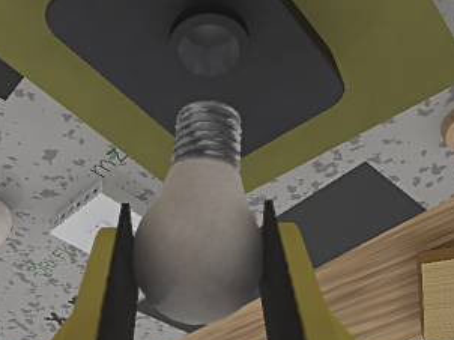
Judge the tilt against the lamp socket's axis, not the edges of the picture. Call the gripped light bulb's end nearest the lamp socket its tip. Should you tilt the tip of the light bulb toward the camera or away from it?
away
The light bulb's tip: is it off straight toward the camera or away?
Toward, by 14°.
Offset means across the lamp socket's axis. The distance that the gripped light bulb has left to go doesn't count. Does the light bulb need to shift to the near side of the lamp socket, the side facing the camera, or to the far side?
near
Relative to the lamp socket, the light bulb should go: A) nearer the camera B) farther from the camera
A
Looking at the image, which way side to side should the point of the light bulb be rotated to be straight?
Left
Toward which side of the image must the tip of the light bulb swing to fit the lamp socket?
Left
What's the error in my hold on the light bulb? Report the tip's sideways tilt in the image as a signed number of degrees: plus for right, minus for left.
4°
